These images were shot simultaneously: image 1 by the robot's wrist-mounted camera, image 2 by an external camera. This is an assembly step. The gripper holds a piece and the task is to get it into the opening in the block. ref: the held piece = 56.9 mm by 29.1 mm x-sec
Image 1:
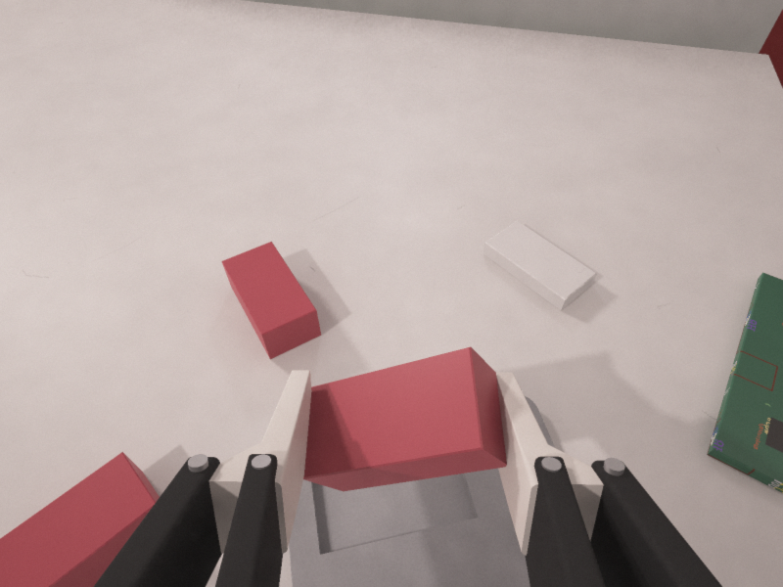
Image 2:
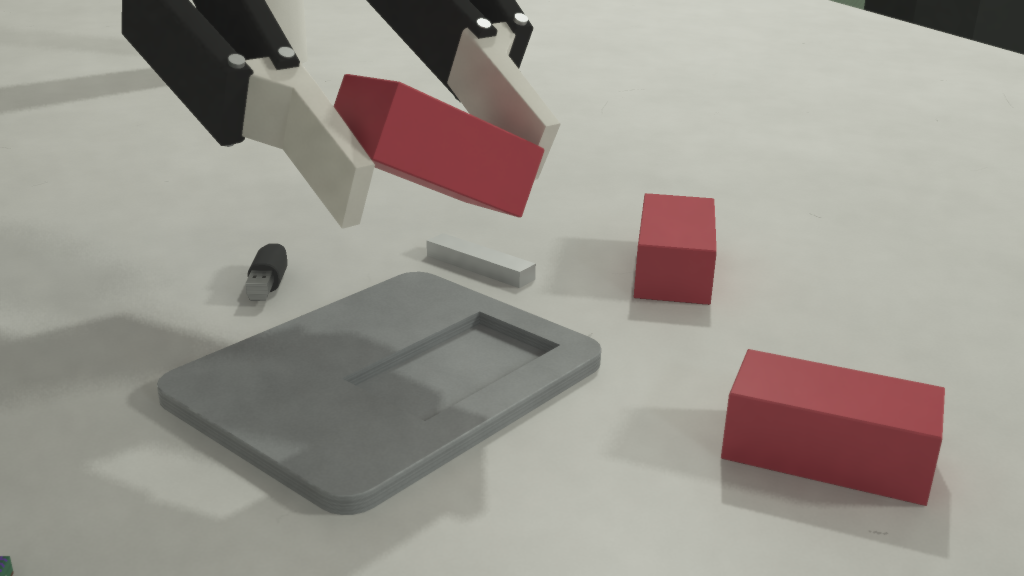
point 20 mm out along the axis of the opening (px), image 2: (454, 306)
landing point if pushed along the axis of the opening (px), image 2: (425, 365)
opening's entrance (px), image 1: (390, 490)
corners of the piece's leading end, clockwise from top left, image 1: (346, 408), (495, 374), (508, 465), (345, 490)

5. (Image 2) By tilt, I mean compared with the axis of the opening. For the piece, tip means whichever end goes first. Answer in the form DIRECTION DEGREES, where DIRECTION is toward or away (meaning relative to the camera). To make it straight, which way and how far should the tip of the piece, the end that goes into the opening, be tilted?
away 23

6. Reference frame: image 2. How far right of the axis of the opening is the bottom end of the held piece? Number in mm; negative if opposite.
-9.5

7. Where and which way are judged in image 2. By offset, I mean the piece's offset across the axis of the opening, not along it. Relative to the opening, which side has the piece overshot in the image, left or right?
Left

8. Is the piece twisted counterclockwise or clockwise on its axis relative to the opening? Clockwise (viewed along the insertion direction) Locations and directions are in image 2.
clockwise

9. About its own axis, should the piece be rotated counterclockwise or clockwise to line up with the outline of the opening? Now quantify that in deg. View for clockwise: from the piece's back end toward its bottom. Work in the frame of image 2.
counterclockwise, 13°
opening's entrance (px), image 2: (454, 361)

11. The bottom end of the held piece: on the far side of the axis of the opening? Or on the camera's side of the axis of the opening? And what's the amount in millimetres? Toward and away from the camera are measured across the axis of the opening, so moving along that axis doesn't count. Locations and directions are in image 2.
camera's side, 2.7 mm

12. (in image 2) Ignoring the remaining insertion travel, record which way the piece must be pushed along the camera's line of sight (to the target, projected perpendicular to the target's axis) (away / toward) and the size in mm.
Away, 2.7 mm
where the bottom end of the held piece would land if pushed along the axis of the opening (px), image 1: (413, 497)
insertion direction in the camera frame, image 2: [-0.02, 0.90, 0.43]
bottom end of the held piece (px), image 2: (423, 183)
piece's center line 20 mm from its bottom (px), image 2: (444, 119)
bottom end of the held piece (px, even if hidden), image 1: (418, 433)
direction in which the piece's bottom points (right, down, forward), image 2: [-0.32, 0.95, 0.02]
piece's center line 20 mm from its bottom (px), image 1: (388, 416)
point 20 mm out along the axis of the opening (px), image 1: (390, 472)

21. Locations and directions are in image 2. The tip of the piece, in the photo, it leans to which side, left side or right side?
left
